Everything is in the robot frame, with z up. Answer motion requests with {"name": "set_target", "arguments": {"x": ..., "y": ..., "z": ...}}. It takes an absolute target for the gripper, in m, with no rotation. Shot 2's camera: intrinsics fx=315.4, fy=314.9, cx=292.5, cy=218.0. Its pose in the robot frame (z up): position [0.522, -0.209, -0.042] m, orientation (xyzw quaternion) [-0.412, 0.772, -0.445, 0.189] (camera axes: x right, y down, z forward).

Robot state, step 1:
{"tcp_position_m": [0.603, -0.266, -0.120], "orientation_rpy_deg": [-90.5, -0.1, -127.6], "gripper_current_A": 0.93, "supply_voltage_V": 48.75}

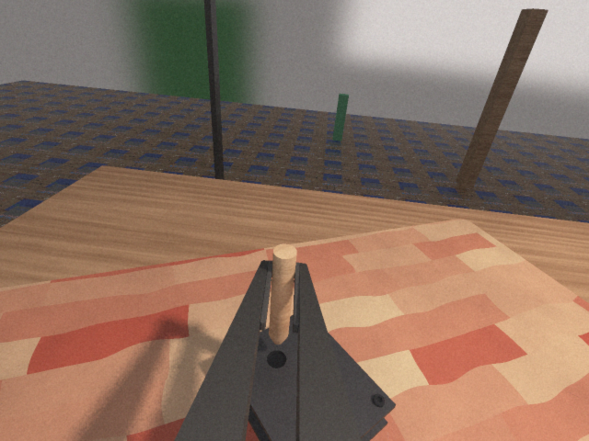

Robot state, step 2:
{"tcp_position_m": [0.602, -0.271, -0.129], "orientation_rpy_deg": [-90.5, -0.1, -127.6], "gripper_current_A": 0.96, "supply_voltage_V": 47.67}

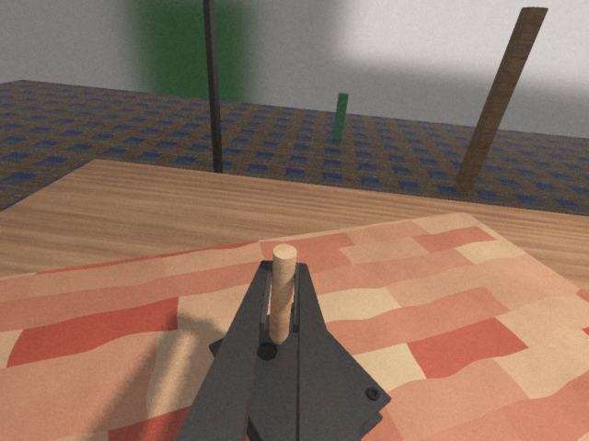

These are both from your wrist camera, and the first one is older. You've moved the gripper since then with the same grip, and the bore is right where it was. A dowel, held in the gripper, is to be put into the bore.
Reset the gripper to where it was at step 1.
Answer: {"name": "set_target", "arguments": {"x": 0.603, "y": -0.266, "z": -0.120}}
